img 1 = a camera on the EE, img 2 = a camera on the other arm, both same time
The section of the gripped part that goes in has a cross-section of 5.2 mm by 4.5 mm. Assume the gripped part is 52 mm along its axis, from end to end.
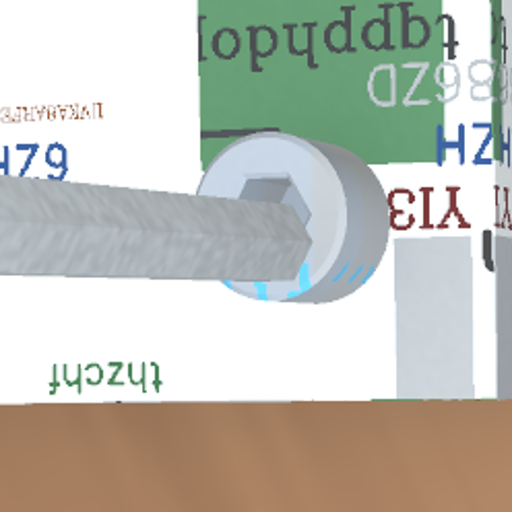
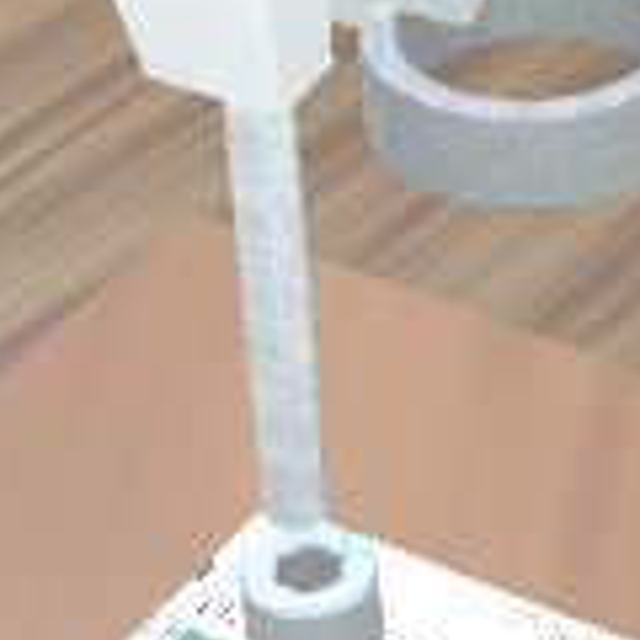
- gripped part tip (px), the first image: (275, 243)
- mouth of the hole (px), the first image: (266, 216)
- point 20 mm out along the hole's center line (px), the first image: (101, 192)
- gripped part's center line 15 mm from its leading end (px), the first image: (154, 235)
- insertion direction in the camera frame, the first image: [0.29, -0.06, 0.96]
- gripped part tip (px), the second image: (296, 512)
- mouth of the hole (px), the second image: (308, 567)
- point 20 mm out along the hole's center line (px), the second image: (285, 355)
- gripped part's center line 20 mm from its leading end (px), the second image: (276, 293)
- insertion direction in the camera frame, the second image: [0.06, 0.75, 0.65]
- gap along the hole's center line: 3.1 mm
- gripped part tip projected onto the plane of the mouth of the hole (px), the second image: (300, 543)
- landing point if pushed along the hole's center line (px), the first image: (297, 246)
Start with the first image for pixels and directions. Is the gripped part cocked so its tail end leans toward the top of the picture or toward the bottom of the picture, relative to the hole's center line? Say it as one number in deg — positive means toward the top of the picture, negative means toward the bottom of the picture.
-1
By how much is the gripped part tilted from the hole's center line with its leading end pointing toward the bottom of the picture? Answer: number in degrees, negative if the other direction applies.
-1
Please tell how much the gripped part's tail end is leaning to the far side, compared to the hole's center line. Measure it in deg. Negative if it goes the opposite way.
0
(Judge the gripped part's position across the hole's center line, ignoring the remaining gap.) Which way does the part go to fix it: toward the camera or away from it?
Away from the camera, 2.3 mm.
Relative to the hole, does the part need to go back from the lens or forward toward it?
Back from the lens, 2.3 mm.
